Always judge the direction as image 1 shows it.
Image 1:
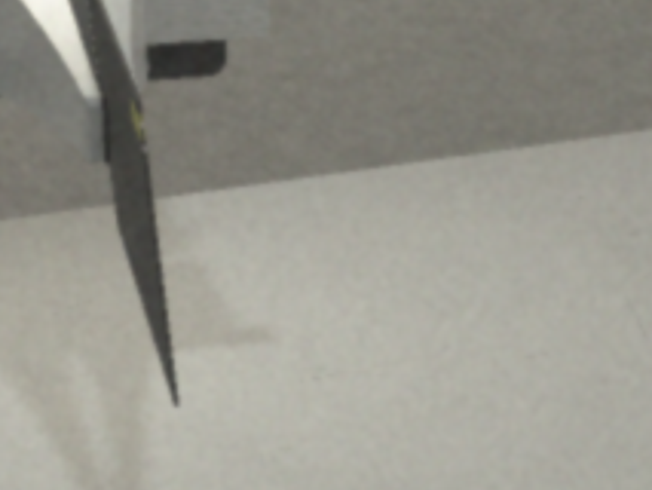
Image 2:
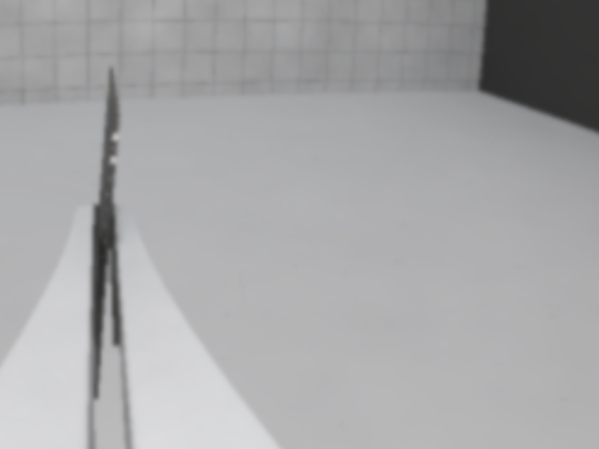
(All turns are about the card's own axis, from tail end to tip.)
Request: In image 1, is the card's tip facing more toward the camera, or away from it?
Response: Toward
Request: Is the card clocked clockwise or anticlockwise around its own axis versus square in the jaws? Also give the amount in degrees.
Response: 5 degrees anticlockwise
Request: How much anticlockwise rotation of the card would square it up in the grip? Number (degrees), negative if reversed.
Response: -5
